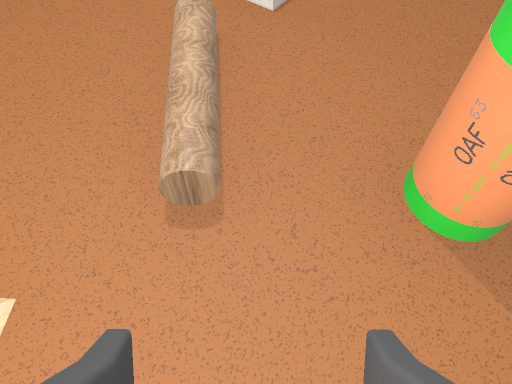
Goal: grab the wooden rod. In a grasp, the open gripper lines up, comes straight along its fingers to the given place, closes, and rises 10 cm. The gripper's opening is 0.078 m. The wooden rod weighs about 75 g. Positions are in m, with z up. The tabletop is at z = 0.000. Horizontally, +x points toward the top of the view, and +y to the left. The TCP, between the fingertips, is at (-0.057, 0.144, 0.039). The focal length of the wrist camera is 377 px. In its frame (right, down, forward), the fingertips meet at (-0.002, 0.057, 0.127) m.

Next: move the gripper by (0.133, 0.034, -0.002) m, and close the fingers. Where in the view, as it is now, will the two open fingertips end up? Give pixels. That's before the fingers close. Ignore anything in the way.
(117, 96) and (261, 97)

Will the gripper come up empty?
Yes.
